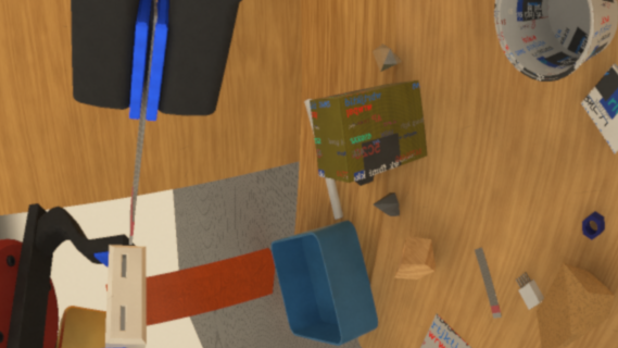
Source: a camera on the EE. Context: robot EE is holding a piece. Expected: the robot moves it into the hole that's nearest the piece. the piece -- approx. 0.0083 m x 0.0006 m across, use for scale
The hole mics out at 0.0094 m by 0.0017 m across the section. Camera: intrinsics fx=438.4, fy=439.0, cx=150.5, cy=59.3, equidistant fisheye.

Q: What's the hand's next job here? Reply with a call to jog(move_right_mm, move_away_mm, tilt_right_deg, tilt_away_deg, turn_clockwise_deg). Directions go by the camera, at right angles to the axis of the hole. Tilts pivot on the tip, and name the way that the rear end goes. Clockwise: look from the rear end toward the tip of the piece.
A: jog(0.0, 0.1, 0, 0, 0)
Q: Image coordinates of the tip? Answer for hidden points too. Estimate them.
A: [131, 227]
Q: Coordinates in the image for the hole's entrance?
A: [123, 317]
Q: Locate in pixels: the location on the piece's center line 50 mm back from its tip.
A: [150, 36]
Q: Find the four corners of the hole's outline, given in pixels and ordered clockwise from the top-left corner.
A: [120, 305], [125, 305], [125, 330], [120, 330]
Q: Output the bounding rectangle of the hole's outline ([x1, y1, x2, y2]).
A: [120, 305, 125, 330]
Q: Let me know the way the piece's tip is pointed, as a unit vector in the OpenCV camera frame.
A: [-0.08, 0.77, 0.64]
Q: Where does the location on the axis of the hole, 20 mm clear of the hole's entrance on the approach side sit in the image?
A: [124, 300]
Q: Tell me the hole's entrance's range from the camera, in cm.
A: 15.9 cm
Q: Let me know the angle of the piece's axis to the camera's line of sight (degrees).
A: 28.5°
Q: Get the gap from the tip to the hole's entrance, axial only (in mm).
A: 69.0 mm
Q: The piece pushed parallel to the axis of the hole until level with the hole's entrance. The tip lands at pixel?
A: [122, 318]
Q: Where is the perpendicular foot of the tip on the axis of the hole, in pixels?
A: [131, 226]
